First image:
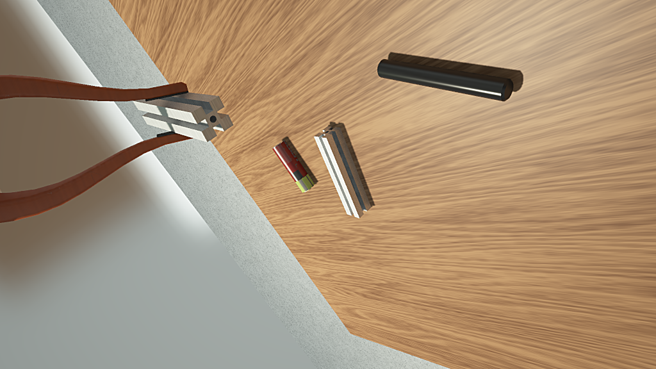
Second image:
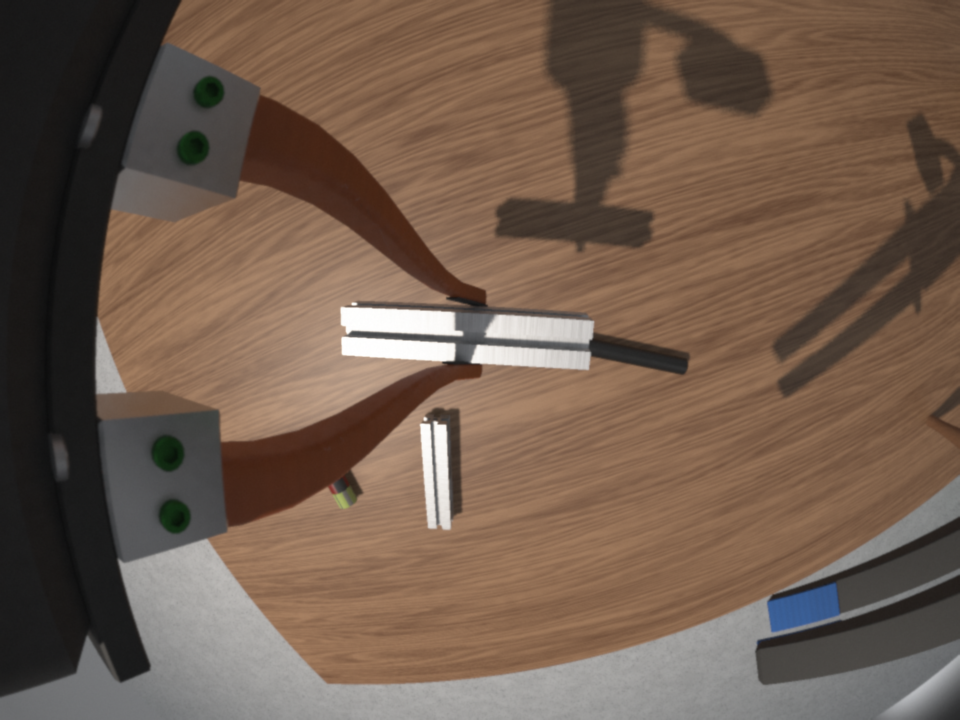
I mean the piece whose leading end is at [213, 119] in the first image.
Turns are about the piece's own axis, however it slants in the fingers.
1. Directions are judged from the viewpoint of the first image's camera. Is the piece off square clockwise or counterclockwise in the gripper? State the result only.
Counterclockwise
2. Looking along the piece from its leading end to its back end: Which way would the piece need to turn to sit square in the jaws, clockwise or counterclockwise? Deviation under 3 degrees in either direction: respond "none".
Clockwise
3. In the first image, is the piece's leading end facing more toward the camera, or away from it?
Toward
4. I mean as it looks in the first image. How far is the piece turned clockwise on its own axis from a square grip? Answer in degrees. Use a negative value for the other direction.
-14
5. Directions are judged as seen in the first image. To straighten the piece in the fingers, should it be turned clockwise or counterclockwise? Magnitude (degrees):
Clockwise, 14 degrees
